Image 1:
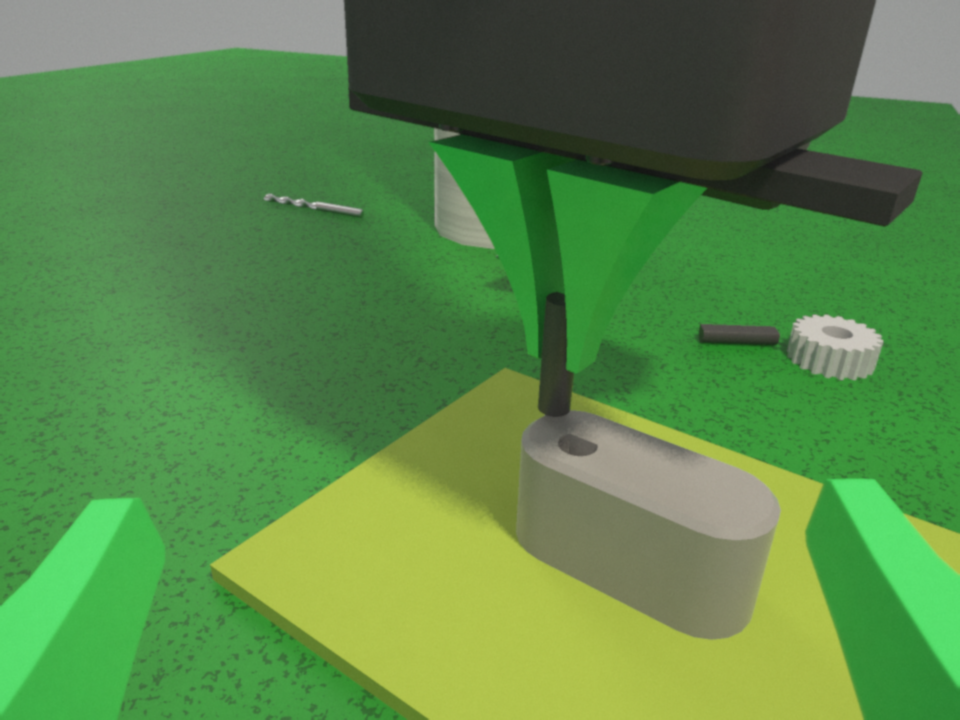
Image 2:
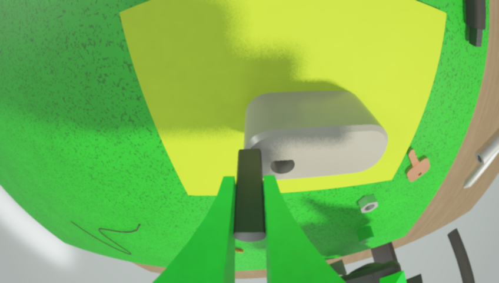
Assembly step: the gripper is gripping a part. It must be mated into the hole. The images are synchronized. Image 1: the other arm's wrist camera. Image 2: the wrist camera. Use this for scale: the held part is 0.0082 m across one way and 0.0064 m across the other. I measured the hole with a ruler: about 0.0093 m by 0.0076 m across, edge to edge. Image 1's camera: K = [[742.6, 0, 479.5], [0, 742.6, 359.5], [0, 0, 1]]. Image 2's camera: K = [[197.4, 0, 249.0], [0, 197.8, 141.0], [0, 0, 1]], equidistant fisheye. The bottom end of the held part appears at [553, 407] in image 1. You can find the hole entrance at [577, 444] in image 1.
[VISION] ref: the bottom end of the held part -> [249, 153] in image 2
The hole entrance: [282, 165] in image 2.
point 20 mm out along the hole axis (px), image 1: [585, 369]
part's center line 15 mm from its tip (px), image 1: [558, 355]
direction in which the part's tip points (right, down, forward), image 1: [-0.03, 0.87, 0.49]
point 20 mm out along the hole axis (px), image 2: [288, 211]
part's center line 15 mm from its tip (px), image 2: [249, 189]
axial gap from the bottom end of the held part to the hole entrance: 1.5 mm
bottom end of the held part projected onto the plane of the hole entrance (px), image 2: [249, 151]
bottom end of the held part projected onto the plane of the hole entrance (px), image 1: [553, 412]

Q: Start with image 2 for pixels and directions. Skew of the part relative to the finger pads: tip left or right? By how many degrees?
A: 0°

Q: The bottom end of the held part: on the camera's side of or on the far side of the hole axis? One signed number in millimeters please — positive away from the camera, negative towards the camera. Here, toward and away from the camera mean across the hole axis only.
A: -8.6

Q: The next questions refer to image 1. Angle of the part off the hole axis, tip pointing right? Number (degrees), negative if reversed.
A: -1
